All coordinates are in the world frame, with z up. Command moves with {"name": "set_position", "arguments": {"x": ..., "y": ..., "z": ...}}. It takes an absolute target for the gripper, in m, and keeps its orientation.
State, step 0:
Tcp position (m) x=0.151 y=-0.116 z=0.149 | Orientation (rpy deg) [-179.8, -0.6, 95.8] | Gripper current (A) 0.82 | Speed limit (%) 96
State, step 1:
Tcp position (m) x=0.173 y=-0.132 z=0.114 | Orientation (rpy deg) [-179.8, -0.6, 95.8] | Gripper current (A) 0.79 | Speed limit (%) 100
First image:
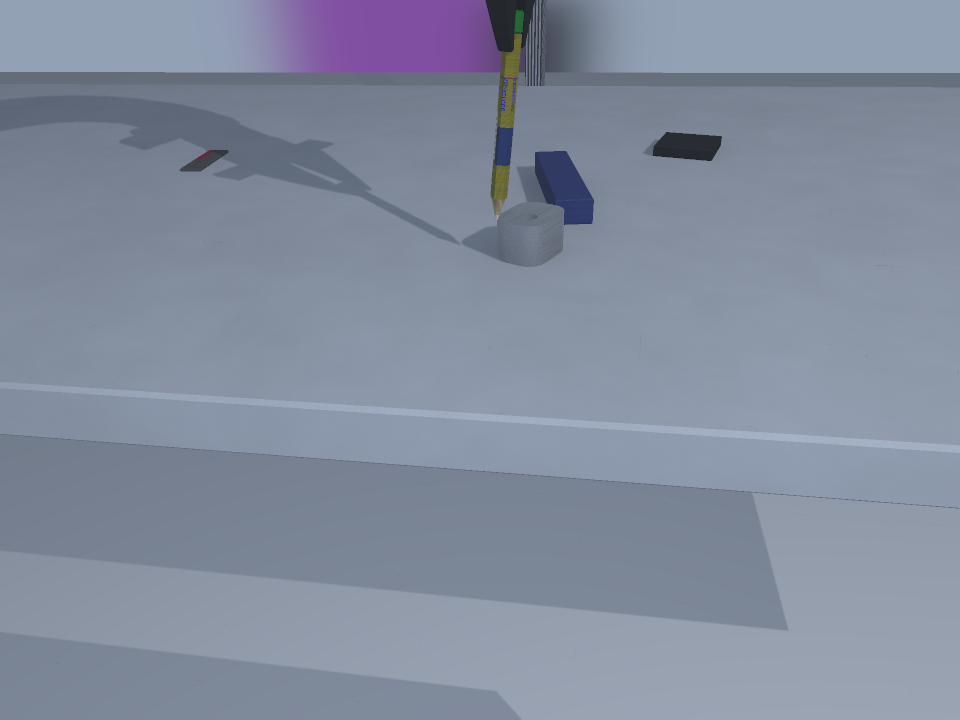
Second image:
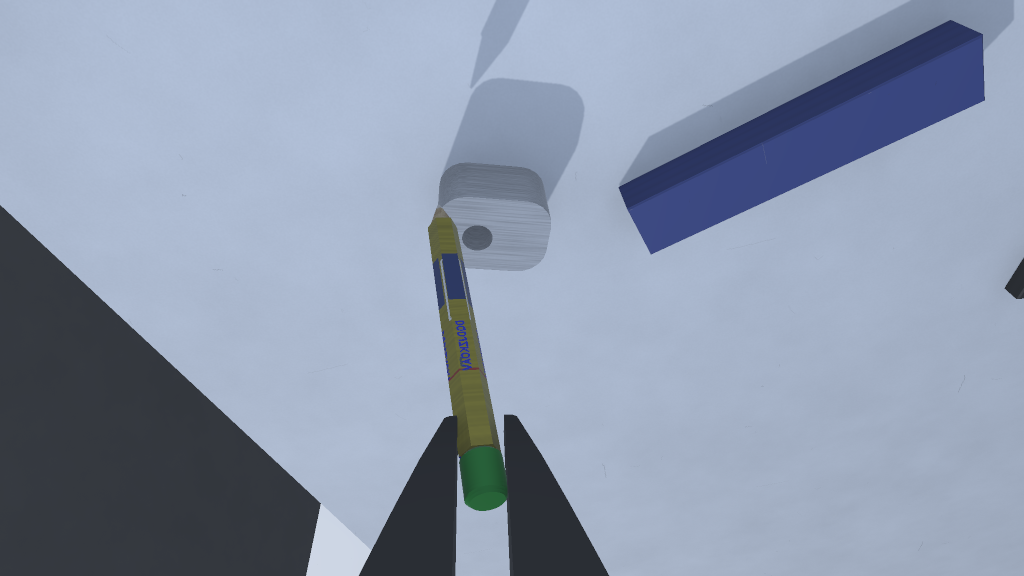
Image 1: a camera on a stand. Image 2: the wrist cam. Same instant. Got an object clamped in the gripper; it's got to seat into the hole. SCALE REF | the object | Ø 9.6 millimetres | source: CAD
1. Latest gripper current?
0.79 A

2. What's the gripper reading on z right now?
0.114

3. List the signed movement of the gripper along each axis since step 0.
x=0.022 y=-0.016 z=-0.035
